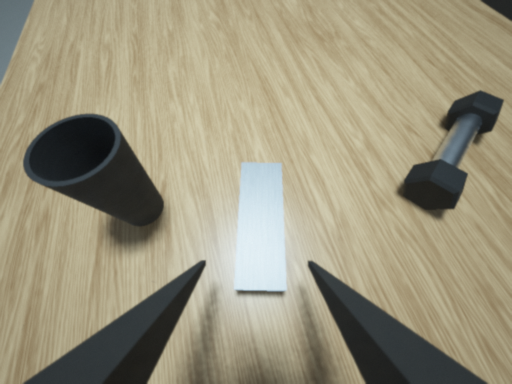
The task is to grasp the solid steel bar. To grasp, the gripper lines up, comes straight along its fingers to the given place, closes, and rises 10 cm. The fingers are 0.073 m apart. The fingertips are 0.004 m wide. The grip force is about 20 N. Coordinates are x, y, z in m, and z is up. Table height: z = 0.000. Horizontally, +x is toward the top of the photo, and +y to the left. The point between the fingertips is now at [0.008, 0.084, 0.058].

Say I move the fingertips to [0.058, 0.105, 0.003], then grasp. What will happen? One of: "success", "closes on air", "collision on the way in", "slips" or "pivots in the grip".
collision on the way in

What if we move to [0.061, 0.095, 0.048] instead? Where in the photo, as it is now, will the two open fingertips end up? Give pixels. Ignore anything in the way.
[201, 201] and [285, 201]

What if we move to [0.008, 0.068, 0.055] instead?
[228, 263] and [327, 263]

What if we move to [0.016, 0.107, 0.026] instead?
[187, 258] and [272, 259]

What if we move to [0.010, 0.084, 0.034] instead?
[212, 264] and [301, 264]
